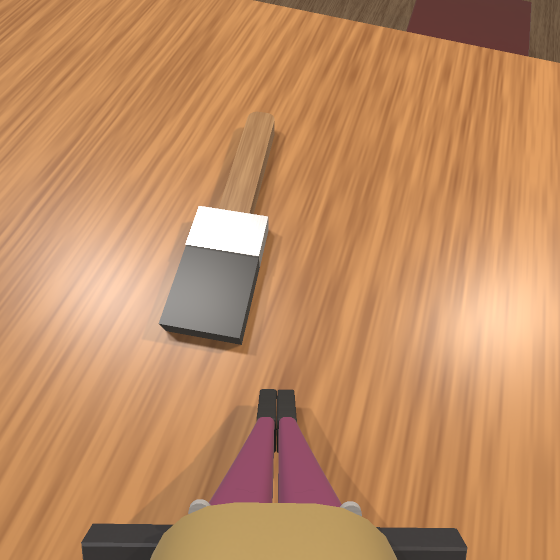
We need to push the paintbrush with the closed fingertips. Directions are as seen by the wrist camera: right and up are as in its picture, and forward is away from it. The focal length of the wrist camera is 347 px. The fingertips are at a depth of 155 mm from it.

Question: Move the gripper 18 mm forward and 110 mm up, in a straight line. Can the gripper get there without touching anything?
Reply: Yes
